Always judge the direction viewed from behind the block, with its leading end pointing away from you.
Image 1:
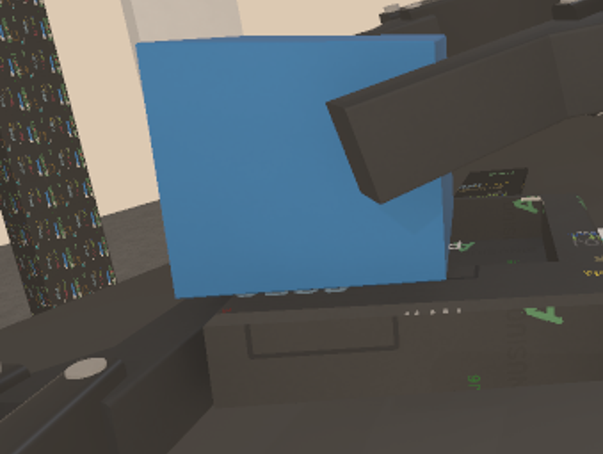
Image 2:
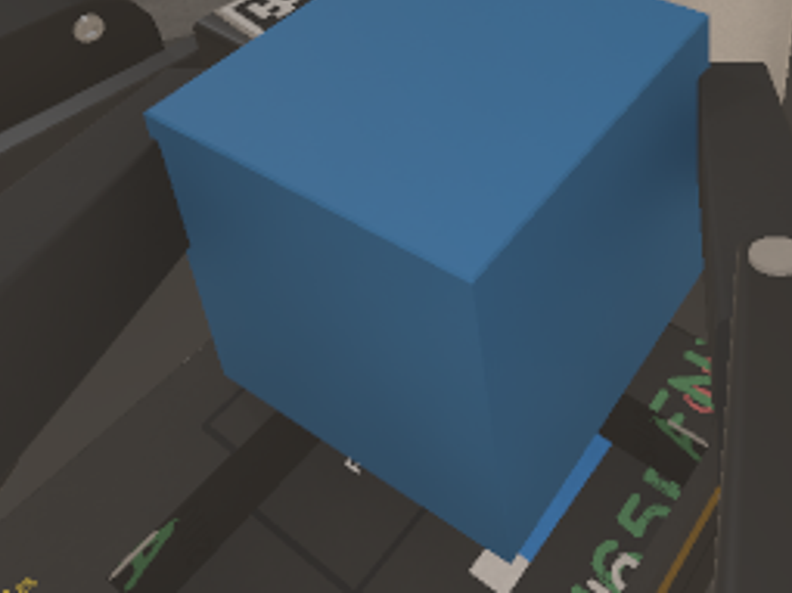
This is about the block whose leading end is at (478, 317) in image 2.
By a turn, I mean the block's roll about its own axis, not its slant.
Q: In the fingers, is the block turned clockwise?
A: Yes
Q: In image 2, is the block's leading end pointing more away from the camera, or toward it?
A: Away
